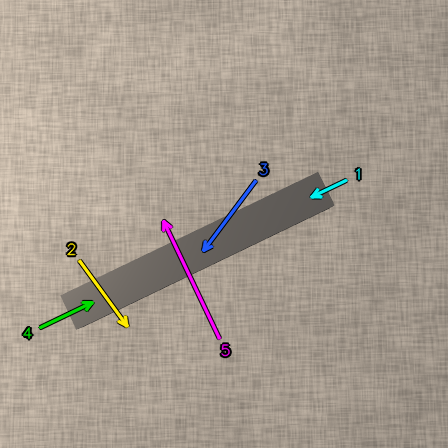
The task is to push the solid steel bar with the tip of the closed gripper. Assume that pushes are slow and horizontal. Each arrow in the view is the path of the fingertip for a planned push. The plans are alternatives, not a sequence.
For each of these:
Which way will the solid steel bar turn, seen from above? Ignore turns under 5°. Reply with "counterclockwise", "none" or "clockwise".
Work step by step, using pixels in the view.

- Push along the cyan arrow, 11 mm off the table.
Center of mass: [198, 250]
Path: [346, 180] to [312, 196]
The line of the push goes through the center of mass.
That leaves almost no lever to turn it.
Answer: none

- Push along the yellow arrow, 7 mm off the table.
Center of mass: [198, 250]
Path: [79, 261] to [126, 325]
Looking along the push, its line passes 71 mm right of the center of mass.
Pushing on the right turns it counterclockwise.
Answer: counterclockwise
